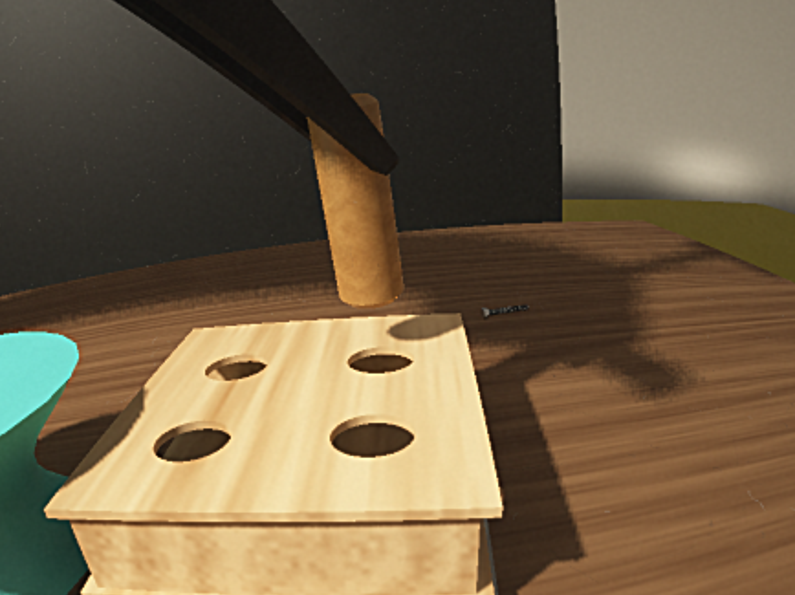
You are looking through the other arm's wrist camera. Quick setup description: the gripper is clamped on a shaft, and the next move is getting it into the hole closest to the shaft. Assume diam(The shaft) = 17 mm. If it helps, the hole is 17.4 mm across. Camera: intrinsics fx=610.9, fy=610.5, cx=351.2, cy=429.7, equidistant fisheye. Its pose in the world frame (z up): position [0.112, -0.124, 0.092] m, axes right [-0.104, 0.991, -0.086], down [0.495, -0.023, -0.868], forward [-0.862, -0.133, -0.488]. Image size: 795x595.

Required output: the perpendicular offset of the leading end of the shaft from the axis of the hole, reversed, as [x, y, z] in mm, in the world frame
[8.9, 1.8, 0.0]
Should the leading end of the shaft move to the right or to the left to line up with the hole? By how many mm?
Right, 0.9 mm
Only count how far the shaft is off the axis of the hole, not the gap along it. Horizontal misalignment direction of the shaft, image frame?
left
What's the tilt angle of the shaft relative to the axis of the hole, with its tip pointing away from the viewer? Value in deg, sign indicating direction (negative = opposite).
+6.8
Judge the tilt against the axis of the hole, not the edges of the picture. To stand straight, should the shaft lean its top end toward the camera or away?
away
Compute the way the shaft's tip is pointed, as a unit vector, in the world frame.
[-0.12, 0.05, -0.99]
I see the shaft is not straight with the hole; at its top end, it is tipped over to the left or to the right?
It is tipped to the left.
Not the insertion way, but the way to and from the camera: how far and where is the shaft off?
9.0 mm too far from the camera
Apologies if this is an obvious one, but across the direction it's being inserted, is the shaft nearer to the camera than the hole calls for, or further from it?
further
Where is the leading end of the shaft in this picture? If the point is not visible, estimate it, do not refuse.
(372, 298)
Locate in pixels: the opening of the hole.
(380, 359)
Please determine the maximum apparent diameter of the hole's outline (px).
67 px
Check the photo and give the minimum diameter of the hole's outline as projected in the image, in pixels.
26 px
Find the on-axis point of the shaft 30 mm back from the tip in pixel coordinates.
(355, 188)
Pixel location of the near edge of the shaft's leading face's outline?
(373, 308)
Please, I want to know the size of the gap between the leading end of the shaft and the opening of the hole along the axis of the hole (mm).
13.9 mm
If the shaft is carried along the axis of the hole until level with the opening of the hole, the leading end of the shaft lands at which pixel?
(376, 346)
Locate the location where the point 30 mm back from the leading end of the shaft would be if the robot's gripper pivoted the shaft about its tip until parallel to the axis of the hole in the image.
(363, 185)
